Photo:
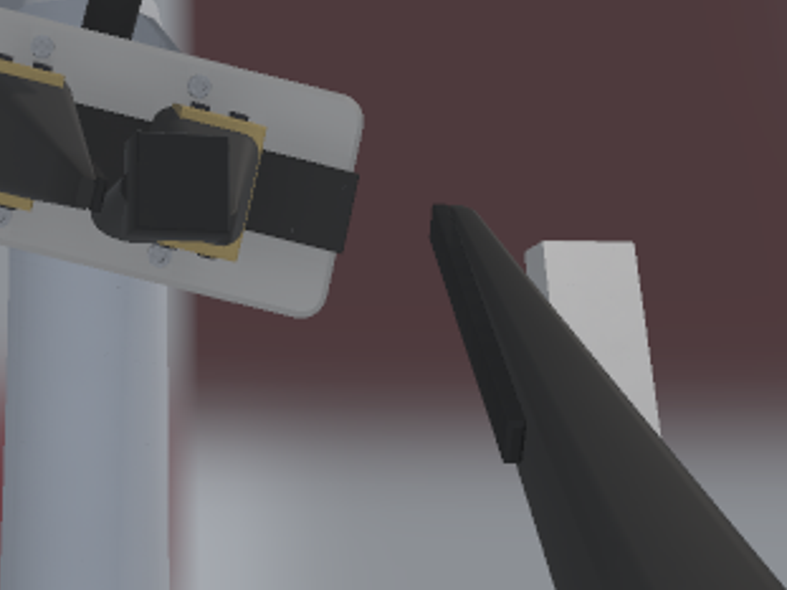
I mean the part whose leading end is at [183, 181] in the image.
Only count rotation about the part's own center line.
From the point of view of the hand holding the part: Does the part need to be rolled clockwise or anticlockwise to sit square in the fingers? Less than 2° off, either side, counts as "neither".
Anticlockwise
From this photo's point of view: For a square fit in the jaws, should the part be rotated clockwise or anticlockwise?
Clockwise
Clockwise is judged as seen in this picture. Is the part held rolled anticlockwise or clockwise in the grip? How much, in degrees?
Anticlockwise, 11°
